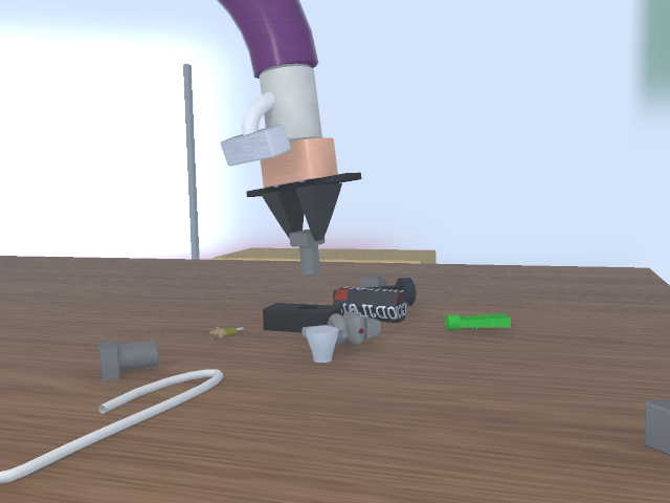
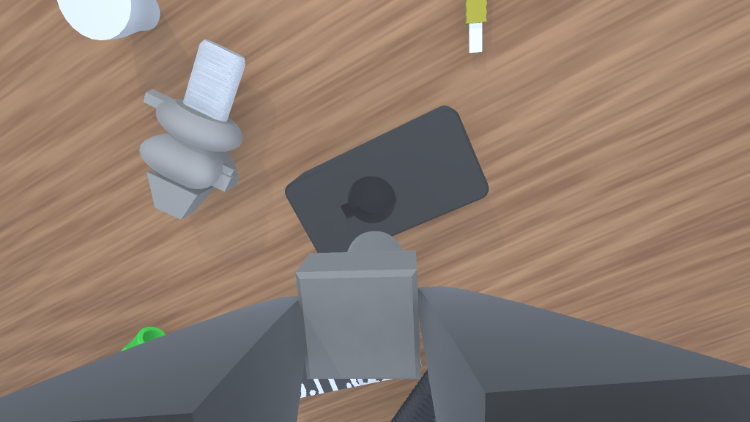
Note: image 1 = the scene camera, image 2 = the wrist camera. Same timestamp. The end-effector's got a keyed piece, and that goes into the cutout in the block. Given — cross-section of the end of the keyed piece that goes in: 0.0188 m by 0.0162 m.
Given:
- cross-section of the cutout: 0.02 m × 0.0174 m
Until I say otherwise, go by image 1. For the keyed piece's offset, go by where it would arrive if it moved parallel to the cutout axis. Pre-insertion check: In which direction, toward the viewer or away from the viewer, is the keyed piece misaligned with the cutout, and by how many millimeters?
Away from the viewer, 8.8 mm

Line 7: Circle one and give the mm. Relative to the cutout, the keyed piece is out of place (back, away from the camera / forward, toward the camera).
Back, away from the camera, 8.8 mm

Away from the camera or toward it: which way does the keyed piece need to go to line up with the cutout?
toward

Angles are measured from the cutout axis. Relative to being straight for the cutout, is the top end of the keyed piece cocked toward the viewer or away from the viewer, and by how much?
Toward the viewer, 3°

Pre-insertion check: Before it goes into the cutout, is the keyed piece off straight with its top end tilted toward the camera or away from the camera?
Its top end is tilted 3° toward the camera.

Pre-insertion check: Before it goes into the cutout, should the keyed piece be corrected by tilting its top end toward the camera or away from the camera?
Its top end should be tilted 3° away from the camera.

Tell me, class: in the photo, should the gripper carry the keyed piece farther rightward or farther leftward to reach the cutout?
It should carry it farther leftward.

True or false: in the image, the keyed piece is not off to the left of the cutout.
True

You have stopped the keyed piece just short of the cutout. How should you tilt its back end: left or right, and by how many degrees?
Right, 4°
